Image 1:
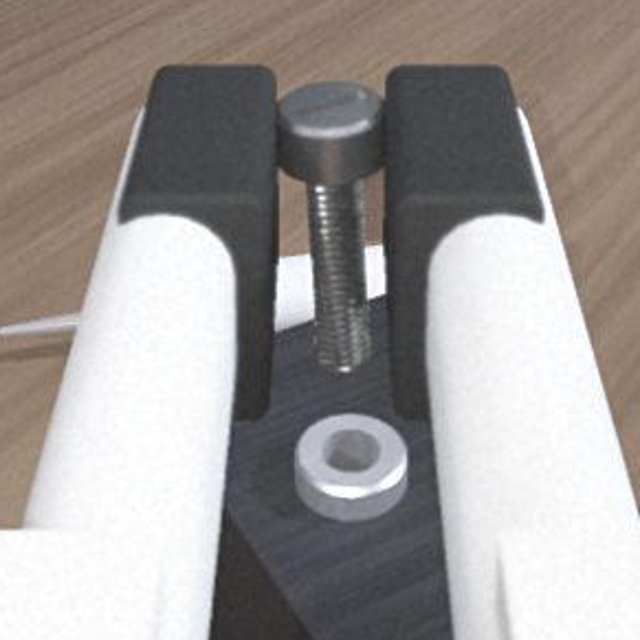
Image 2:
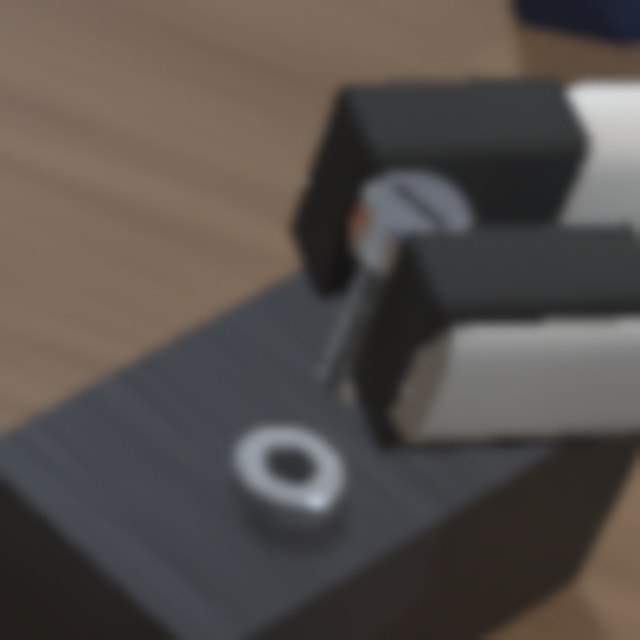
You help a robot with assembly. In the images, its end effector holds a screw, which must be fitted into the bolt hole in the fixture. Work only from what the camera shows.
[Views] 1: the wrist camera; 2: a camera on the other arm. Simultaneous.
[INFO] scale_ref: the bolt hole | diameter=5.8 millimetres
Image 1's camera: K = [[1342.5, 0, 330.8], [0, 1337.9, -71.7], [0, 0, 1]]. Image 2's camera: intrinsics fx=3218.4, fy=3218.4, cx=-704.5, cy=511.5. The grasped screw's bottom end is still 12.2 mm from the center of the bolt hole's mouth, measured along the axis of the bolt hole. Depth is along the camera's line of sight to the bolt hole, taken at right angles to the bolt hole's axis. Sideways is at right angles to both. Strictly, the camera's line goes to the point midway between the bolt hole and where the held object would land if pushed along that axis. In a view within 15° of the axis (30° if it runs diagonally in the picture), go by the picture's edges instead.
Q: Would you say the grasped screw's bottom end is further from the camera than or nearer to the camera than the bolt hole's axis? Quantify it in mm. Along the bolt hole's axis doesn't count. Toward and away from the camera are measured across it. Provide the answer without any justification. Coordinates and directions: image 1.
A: 1.6 mm nearer
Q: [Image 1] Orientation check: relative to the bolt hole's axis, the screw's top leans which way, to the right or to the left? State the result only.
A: Left
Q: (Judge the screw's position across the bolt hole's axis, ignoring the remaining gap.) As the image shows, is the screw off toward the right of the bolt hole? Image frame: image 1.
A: No
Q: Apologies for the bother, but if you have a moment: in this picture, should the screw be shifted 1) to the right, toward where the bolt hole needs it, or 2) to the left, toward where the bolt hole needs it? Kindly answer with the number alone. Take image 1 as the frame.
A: 1
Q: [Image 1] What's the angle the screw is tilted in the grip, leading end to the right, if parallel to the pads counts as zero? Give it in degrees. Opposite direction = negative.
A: 3
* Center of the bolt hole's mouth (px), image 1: (350, 450)
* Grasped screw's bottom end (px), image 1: (343, 355)
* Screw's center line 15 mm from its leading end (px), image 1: (335, 212)
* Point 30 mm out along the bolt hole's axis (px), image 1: (352, 175)
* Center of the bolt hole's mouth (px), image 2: (290, 464)
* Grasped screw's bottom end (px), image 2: (340, 386)
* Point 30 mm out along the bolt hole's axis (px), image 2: (372, 251)
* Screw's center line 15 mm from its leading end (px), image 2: (384, 283)
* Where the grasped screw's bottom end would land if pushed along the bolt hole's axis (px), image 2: (307, 469)
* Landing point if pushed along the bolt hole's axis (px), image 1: (343, 462)
